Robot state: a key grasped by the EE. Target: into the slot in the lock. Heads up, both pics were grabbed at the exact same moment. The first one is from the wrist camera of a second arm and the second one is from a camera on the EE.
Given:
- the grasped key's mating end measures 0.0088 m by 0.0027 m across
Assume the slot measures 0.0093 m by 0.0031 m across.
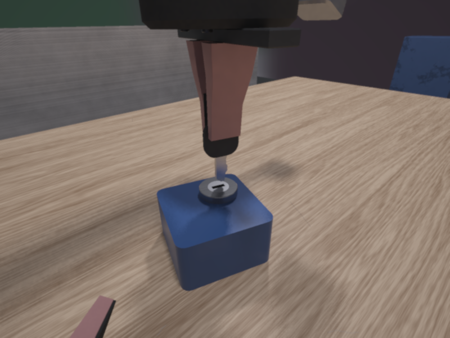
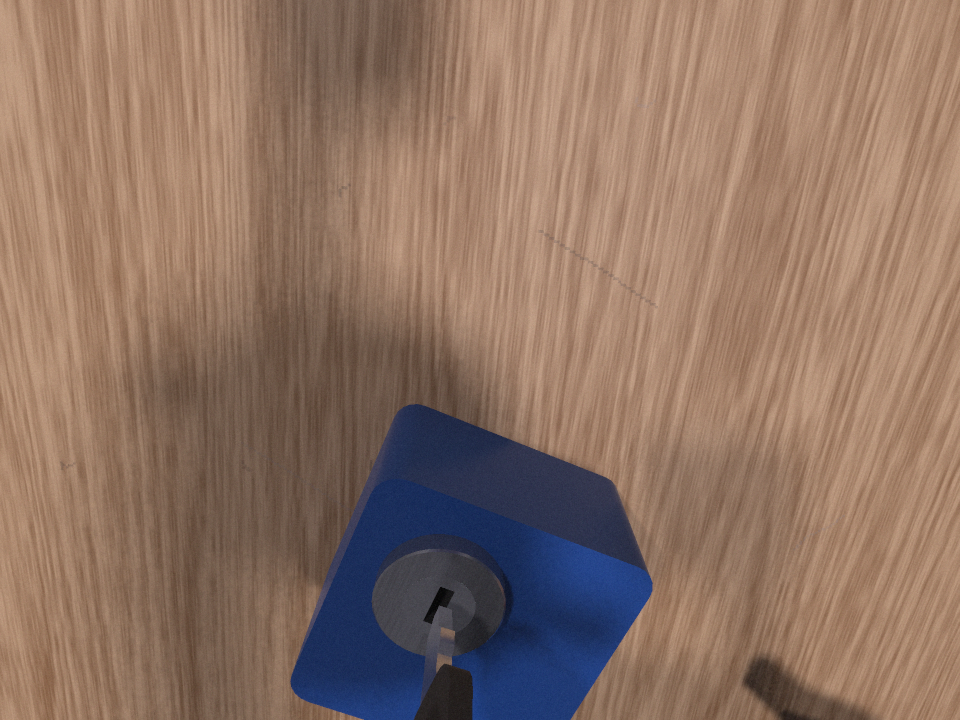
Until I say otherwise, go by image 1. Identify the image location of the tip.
(221, 180)

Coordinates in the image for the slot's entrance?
(218, 186)

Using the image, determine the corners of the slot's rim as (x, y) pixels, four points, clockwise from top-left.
(211, 186), (223, 183), (225, 186), (212, 189)

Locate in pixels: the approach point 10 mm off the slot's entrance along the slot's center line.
(218, 174)

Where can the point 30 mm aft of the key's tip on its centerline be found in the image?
(221, 140)

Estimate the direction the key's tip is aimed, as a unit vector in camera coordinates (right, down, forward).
[0.02, 0.87, 0.49]

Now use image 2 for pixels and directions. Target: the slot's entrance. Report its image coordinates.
(438, 606)

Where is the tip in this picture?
(443, 612)

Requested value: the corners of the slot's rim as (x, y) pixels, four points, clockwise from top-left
(440, 586), (454, 591), (437, 625), (422, 620)

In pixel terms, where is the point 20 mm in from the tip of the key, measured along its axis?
(436, 701)

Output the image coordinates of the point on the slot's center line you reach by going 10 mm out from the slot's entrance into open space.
(435, 644)

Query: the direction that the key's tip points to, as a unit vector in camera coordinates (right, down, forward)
[0.00, -0.33, 0.94]

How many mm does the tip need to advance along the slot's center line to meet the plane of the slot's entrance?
4.4 mm

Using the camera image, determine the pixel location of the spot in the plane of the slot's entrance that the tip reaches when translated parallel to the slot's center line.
(444, 596)

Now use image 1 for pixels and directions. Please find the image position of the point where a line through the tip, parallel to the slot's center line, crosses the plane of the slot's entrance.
(221, 185)

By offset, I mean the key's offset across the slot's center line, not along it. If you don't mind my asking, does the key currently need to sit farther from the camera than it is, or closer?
closer

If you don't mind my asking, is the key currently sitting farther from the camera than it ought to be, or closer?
farther

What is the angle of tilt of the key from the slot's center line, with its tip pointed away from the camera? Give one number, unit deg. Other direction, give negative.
0

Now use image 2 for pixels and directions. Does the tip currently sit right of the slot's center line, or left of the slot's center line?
Right
